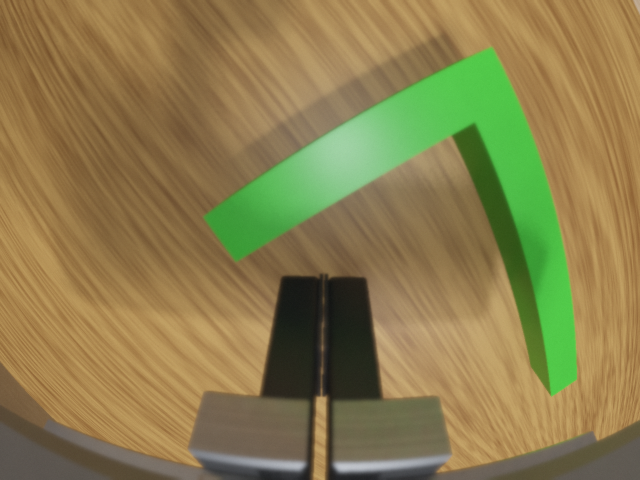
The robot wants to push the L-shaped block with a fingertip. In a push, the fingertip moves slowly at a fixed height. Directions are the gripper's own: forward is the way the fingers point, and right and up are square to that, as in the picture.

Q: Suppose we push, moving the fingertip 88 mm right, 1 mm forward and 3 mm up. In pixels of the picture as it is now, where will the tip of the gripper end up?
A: [551, 288]

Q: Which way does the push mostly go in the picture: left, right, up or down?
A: right

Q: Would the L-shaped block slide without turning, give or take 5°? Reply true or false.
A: false

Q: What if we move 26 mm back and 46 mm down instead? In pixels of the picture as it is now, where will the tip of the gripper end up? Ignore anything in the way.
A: [320, 437]
